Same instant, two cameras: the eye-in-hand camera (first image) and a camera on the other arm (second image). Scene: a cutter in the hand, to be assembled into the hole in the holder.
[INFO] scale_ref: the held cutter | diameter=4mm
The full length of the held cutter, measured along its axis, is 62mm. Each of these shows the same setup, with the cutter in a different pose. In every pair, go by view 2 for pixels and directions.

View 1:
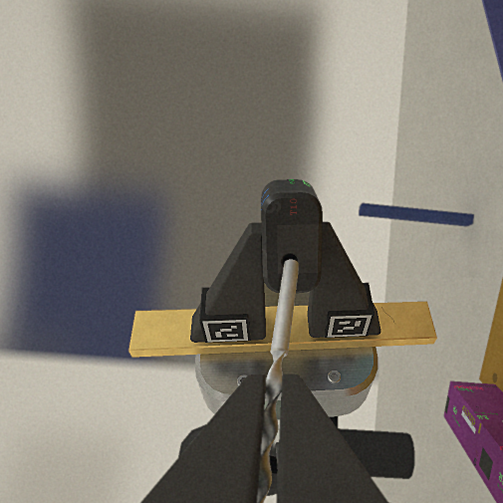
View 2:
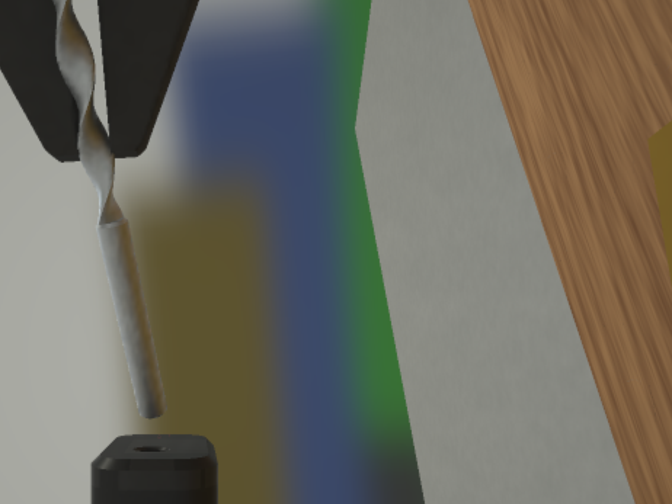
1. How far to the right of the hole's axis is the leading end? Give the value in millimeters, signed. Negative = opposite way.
0

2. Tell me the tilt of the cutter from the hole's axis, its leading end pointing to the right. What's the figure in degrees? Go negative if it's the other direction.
+11

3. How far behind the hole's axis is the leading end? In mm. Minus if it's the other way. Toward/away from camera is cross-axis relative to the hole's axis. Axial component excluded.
+1

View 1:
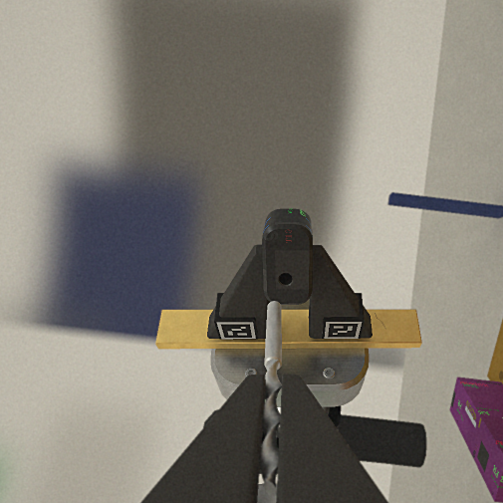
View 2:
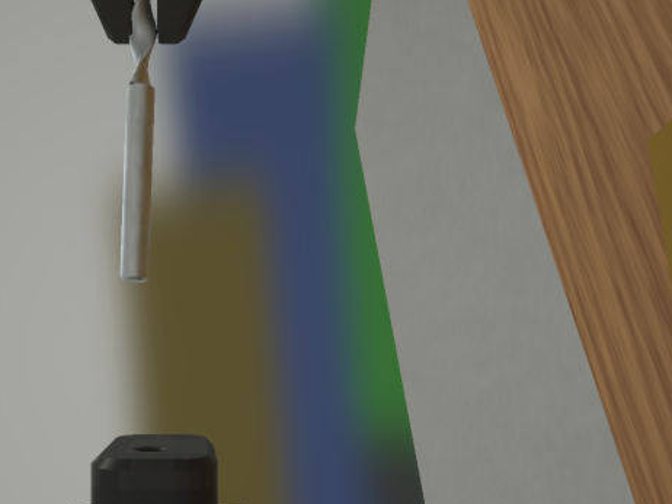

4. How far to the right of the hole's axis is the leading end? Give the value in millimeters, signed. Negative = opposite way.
-2

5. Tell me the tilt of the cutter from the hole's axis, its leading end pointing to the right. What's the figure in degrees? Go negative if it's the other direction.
-2

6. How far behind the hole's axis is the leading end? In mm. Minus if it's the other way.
+3

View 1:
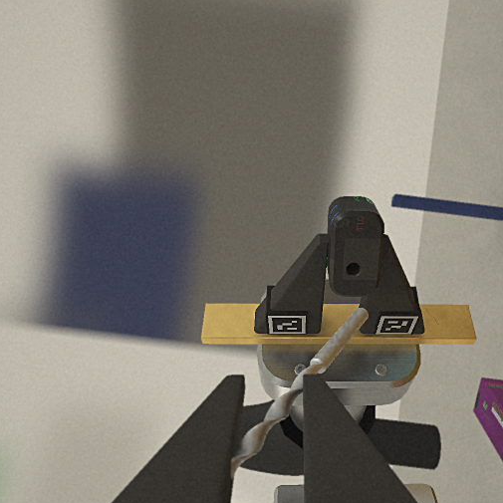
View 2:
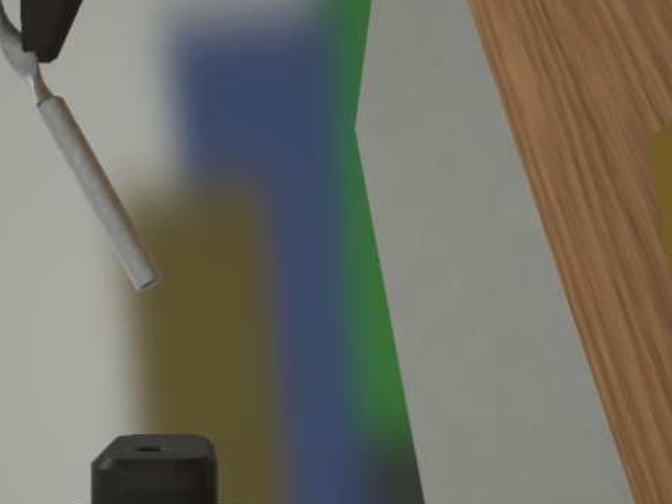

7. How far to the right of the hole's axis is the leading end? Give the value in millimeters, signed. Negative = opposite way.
0

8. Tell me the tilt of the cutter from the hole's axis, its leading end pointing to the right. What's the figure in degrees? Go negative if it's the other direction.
+29

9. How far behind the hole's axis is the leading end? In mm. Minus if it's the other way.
-3
